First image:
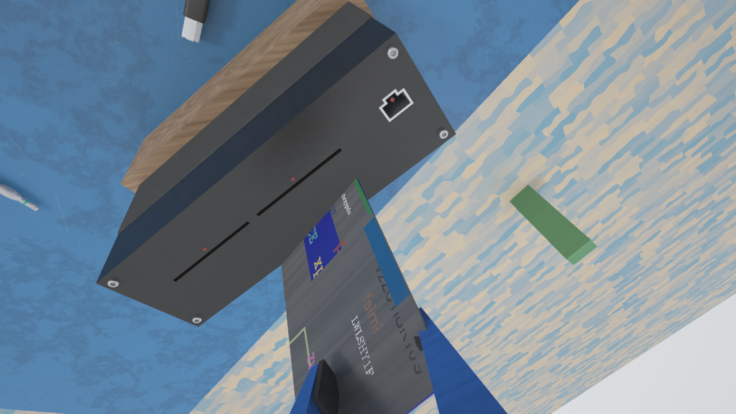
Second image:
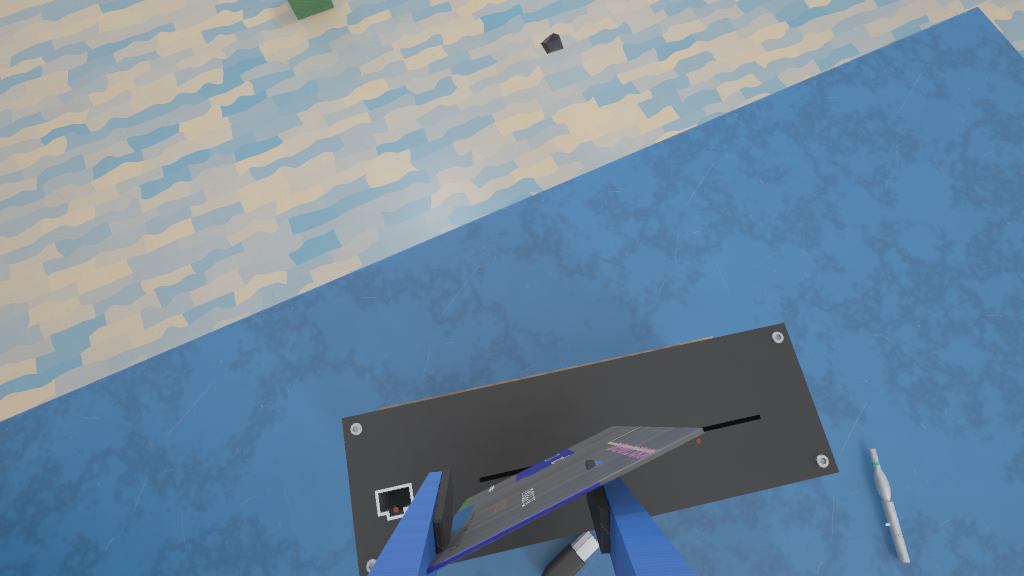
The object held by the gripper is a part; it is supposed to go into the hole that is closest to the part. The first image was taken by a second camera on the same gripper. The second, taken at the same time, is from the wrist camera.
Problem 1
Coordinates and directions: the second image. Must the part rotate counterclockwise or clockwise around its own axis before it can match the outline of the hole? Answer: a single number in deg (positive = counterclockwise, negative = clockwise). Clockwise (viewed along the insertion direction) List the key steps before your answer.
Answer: Across its leading end, its midline runs from [471, 498] to [609, 429]
Matched to the hole, that would run from [465, 480] to [616, 446]
So it's rolled about 13° counterclockwise
Final answer: -13
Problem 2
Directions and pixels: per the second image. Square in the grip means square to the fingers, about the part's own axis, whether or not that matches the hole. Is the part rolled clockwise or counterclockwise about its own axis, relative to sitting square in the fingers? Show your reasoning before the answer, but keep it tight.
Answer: Across its leading end, its midline runs from [471, 498] to [609, 429]
Square in the fingers, that would run from [464, 468] to [618, 458]
So it's rolled about 22° counterclockwise
Final answer: Counterclockwise
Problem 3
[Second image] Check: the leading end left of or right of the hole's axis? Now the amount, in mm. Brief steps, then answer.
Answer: Leading end at [541, 463], hole at [547, 464]
Gap along the axis ≈ 33.0 mm
Pushed straight in, it lands at [537, 457]
Its miss has a component of 10.3 px left
Scale that way ≈ 2.53 px/mm
Offset = 10.3 / 2.53 = 4.1 mm
Final answer: Left, 4.1 mm
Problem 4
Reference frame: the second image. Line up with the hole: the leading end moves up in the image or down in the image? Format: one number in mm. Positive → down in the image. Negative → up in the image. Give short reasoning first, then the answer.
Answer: Leading end at [541, 463], hole at [547, 464]
Gap along the axis ≈ 33.0 mm
Pushed straight in, it lands at [537, 457]
Its miss has a component of 7.8 px up in the image
Scale that way ≈ 2.68 px/mm
Offset = 7.8 / 2.68 = 2.9 mm
Final answer: 2.9
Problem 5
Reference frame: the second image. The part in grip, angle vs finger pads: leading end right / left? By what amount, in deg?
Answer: Right, 1°
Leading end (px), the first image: [317, 224]
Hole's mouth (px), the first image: [298, 183]
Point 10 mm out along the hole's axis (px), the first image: [300, 194]
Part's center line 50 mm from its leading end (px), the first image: [341, 319]
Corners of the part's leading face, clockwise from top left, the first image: [354, 180], [355, 181], [284, 263], [283, 263]
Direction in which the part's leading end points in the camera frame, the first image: [-0.27, -0.57, 0.78]
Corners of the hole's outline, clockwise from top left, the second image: [480, 477], [613, 447], [614, 452], [481, 482]
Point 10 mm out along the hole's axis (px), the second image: [549, 466]
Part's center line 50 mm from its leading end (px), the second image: [550, 479]
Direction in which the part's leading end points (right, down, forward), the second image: [0.01, 0.27, 0.96]
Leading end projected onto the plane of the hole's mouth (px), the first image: [308, 183]
